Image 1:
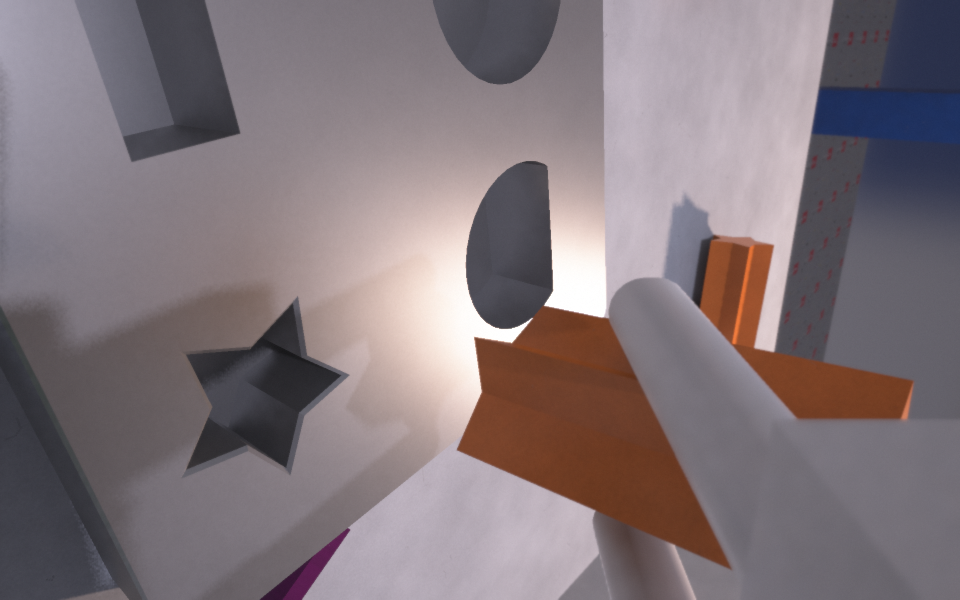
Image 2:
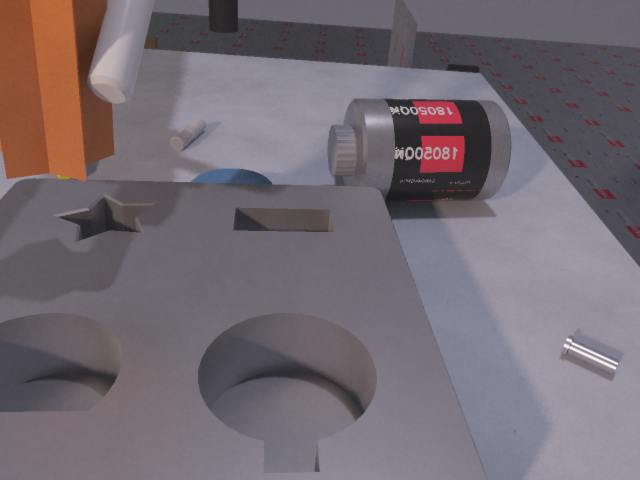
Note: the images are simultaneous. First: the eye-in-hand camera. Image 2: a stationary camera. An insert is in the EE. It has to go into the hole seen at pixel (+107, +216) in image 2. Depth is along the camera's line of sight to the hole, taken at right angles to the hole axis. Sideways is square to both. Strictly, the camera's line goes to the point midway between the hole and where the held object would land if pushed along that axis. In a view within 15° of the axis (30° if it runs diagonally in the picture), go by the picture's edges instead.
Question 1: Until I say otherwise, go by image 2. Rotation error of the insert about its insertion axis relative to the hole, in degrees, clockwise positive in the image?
+9
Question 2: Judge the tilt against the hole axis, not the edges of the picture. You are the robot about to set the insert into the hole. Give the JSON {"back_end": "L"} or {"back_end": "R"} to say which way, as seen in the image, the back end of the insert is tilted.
{"back_end": "R"}
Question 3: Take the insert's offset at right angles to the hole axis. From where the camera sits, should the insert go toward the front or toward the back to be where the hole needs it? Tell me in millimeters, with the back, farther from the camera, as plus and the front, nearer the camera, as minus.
+34 mm
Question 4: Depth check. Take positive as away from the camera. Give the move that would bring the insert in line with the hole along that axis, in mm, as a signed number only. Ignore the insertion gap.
+34
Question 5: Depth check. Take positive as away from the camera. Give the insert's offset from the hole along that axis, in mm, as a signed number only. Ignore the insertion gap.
-34
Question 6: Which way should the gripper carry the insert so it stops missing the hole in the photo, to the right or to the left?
It should carry it to the right.
